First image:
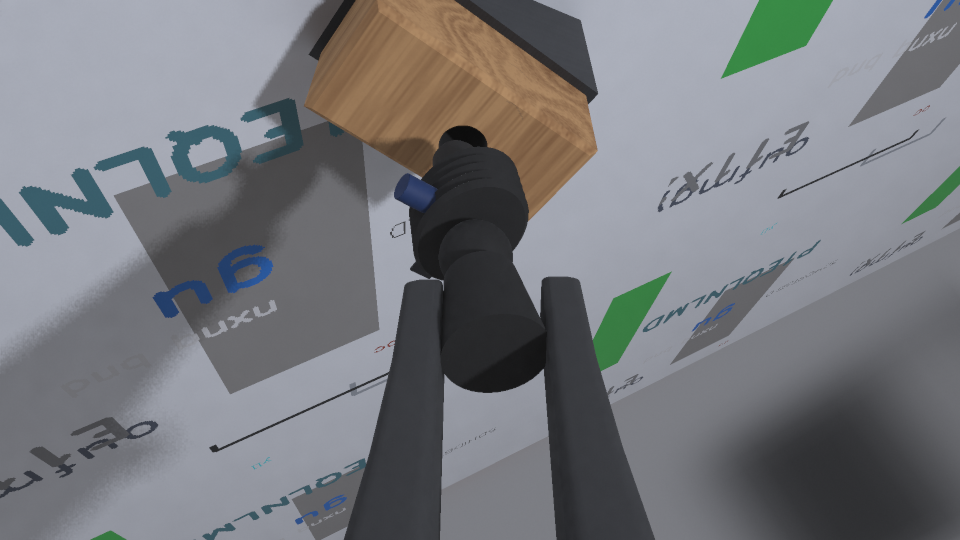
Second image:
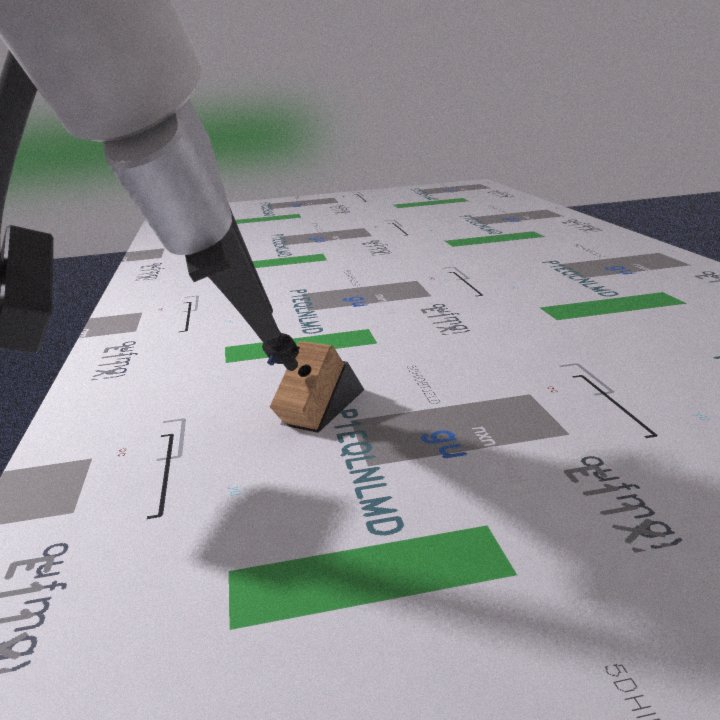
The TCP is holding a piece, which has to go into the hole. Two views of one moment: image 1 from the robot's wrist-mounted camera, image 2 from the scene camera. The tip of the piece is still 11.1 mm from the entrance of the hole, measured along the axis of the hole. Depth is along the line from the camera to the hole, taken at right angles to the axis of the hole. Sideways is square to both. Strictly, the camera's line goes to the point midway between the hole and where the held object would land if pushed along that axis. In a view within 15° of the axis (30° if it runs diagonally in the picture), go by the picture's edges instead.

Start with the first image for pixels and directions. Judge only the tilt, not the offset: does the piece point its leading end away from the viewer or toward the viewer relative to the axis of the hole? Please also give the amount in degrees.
away, 1 deg
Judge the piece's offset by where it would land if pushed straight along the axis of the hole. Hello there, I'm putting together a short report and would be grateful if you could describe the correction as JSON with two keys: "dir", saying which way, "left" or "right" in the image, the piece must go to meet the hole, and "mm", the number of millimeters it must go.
{"dir": "right", "mm": 1.6}
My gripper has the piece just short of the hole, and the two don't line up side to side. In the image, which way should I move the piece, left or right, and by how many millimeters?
Right, 1.6 mm
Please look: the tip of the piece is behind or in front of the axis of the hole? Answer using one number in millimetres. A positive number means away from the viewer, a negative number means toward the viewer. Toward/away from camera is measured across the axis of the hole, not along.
-4.6
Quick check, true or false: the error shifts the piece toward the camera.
True
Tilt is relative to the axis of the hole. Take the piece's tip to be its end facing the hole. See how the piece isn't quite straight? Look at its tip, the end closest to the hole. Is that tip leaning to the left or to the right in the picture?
Left
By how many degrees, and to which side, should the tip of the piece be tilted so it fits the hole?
7° to the right
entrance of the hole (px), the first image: (463, 146)
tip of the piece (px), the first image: (454, 156)
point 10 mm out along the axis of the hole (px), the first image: (462, 173)
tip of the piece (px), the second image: (293, 366)
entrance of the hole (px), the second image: (304, 370)
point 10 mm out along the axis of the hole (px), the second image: (299, 363)
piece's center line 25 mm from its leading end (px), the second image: (277, 343)
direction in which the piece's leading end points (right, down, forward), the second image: [0.35, 0.62, 0.70]
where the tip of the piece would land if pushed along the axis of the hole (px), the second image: (299, 375)
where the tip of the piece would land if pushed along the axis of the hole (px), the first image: (455, 127)
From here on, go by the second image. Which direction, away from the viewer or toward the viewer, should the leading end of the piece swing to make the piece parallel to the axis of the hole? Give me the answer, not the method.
away
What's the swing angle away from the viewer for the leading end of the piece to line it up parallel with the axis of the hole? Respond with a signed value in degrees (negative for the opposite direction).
7
